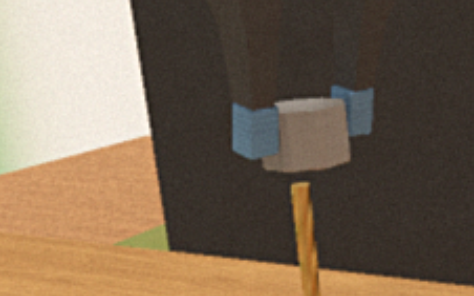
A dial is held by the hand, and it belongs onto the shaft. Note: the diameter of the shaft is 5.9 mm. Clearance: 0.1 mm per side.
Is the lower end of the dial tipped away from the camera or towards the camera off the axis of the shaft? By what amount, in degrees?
0°

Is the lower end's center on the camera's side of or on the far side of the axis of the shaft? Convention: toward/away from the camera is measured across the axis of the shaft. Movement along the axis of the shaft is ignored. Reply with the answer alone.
Camera's side

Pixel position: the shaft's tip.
(300, 184)

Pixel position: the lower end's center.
(307, 161)

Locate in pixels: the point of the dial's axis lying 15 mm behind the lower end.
(301, 114)

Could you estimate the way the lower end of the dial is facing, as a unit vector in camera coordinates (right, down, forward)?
[0.07, 0.95, 0.31]

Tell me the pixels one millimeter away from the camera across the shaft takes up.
0.7

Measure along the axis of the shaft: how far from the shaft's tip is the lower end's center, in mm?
9.6 mm

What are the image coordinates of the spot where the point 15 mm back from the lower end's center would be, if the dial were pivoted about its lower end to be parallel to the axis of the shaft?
(302, 114)

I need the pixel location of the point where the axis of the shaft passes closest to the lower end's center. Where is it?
(297, 156)

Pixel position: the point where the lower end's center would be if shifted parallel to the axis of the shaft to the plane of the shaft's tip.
(310, 191)
